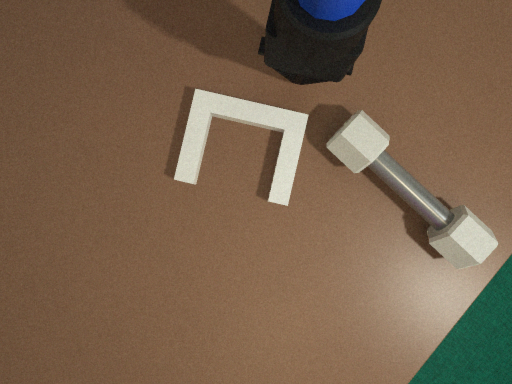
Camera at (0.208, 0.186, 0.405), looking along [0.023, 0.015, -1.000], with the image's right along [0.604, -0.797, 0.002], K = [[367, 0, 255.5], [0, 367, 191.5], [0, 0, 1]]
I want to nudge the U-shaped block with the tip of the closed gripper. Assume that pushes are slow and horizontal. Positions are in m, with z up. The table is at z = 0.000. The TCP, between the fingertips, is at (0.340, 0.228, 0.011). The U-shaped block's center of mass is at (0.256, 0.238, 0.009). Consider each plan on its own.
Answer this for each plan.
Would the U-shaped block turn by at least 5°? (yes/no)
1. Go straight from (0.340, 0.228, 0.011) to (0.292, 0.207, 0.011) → yes
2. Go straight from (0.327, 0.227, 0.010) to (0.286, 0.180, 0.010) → yes
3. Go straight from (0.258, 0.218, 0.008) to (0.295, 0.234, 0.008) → yes
